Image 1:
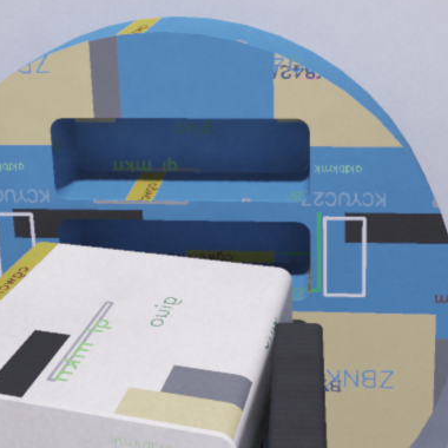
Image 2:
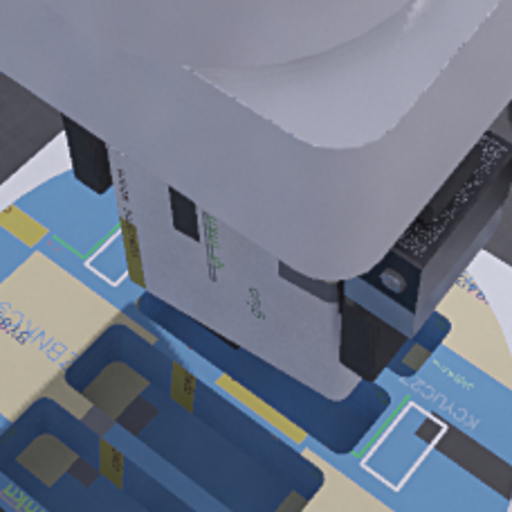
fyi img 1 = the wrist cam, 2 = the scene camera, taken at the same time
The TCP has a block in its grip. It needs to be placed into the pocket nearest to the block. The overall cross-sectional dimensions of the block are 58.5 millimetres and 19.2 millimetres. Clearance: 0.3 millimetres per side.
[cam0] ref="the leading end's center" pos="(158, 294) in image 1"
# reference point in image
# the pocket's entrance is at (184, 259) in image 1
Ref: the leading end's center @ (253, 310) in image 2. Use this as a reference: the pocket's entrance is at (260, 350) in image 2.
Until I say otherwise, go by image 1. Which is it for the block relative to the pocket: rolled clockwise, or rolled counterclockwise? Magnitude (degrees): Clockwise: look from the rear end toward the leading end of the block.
0.0 deg
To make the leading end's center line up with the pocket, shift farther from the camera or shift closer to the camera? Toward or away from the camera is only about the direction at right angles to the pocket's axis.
Closer
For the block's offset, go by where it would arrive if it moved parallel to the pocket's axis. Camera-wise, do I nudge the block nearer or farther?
nearer
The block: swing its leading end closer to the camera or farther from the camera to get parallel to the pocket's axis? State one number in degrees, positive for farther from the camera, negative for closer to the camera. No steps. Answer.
3.6
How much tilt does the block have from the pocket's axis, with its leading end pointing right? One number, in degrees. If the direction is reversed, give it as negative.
8.8
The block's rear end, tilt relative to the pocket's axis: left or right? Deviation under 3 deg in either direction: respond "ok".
Left
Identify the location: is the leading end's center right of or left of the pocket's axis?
Left
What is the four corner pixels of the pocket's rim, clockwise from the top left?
(57, 218), (310, 222), (310, 301), (63, 295)
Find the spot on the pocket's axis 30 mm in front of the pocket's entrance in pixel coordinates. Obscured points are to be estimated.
(155, 344)
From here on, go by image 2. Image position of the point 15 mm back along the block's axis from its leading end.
(249, 264)
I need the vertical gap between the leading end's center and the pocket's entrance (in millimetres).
13.5
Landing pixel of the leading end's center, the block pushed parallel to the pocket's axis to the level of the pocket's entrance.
(249, 343)
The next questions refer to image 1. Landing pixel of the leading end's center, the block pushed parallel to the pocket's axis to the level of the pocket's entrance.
(171, 260)
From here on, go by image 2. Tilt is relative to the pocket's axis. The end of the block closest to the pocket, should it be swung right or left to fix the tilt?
It should be swung left.
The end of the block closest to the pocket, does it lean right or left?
It leans right.
